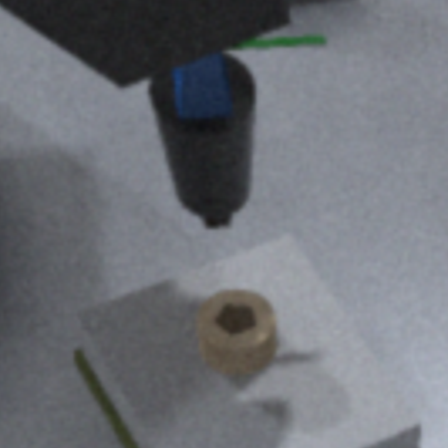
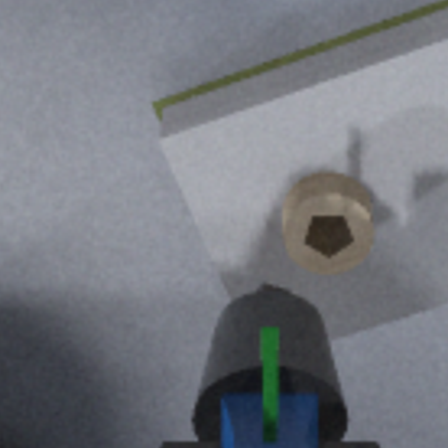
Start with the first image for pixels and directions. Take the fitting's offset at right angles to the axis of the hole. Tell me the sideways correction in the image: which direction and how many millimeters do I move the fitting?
Right, 1 mm
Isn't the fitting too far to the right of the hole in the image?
No
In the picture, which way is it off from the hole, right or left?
left
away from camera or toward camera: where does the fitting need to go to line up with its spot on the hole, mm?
toward camera, 6 mm
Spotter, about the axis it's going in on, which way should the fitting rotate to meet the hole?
Counterclockwise
